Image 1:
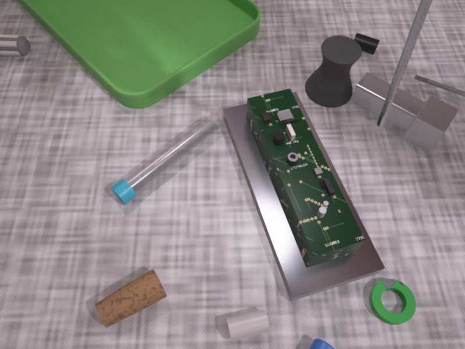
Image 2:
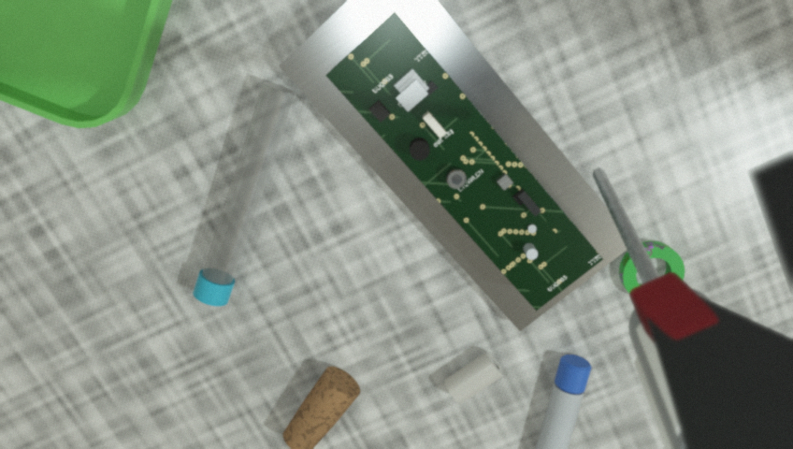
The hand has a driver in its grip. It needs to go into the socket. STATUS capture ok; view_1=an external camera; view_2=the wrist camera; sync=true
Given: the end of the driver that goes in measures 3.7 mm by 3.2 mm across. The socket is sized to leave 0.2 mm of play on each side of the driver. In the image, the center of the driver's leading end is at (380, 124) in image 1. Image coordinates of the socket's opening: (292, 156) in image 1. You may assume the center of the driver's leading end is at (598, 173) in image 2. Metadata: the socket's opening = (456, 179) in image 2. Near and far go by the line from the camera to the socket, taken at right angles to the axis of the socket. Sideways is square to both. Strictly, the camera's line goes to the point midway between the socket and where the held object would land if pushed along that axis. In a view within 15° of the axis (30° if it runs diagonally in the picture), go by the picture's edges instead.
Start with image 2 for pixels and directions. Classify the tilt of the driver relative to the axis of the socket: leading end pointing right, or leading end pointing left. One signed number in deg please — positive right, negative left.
+6
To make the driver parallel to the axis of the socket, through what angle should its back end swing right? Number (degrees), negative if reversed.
+6
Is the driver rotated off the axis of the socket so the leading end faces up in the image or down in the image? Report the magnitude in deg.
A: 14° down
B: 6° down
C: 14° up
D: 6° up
D
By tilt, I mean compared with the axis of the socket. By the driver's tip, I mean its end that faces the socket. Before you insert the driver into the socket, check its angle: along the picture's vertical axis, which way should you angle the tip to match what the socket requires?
Down
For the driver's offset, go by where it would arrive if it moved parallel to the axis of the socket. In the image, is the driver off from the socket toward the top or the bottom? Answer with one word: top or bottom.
top
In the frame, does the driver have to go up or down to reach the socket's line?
It has to go down in the frame.
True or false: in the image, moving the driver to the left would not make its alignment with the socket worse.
True
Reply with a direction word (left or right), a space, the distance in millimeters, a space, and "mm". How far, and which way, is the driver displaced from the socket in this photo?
right 38.5 mm
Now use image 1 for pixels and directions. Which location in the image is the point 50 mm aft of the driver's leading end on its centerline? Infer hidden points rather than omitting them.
(405, 56)
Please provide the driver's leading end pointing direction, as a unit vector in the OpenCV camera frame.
[0.12, 0.45, 0.88]
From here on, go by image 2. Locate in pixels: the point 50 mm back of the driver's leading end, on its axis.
(632, 241)
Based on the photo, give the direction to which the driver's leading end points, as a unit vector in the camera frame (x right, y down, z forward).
[0.10, -0.39, 0.92]
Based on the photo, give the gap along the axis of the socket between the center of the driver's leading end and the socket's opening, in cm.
4.03 cm
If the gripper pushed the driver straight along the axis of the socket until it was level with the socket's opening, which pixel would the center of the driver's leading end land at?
(567, 146)
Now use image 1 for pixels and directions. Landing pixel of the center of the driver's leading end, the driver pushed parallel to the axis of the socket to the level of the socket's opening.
(357, 164)
